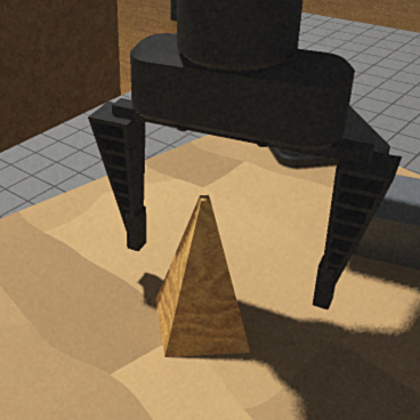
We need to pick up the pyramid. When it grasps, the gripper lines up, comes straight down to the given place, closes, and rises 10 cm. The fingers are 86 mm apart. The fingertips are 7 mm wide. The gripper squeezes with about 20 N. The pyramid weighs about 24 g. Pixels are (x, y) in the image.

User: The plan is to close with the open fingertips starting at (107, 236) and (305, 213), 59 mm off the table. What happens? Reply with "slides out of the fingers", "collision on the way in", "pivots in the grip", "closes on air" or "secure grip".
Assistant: secure grip
